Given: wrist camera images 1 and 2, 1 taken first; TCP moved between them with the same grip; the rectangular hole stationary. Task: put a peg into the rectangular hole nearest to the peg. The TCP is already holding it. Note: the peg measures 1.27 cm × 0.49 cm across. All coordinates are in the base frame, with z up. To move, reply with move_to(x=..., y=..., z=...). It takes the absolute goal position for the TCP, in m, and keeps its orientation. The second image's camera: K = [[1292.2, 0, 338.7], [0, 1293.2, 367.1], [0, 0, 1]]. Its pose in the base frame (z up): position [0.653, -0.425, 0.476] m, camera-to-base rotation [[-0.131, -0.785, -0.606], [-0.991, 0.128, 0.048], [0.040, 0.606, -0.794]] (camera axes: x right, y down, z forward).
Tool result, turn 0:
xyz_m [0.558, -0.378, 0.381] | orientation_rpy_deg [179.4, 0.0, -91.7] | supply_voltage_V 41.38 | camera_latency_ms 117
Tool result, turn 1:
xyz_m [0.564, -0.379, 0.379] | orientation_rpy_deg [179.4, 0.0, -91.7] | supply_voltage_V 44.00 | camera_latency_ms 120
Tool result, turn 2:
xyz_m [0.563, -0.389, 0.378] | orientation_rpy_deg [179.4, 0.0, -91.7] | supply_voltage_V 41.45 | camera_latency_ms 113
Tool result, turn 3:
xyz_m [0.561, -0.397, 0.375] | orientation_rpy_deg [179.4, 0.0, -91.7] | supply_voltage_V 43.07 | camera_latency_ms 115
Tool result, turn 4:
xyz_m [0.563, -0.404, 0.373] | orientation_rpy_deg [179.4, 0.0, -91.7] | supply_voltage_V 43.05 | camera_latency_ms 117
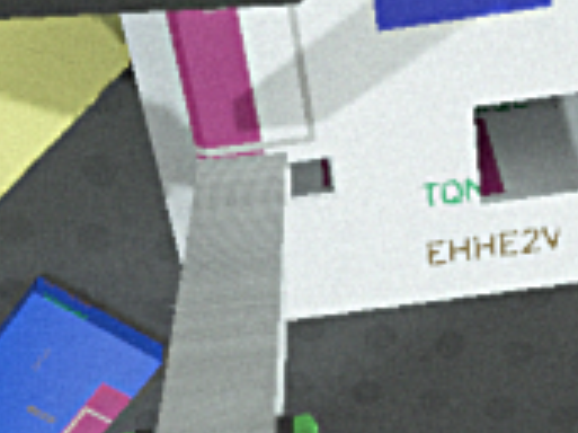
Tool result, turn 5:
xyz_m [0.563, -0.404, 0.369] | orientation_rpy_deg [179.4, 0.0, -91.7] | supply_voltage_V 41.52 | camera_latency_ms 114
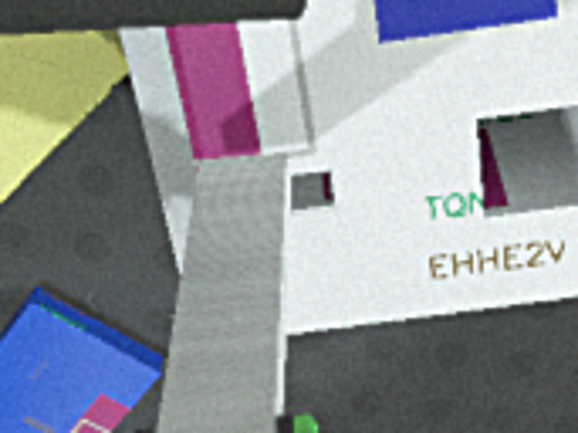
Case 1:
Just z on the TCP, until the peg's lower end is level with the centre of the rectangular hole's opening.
move_to(x=0.563, y=-0.404, z=0.362)

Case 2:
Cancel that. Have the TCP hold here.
move_to(x=0.563, y=-0.404, z=0.369)

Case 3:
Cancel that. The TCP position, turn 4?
[0.563, -0.404, 0.373]

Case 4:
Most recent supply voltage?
41.52 V
